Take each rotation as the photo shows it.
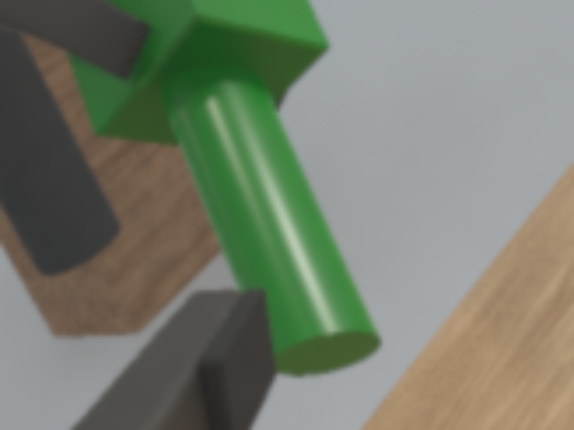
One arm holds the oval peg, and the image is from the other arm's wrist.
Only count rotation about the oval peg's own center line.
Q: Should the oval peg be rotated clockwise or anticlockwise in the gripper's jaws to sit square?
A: Clockwise

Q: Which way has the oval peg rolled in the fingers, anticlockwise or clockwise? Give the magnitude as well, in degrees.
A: Anticlockwise, 6°
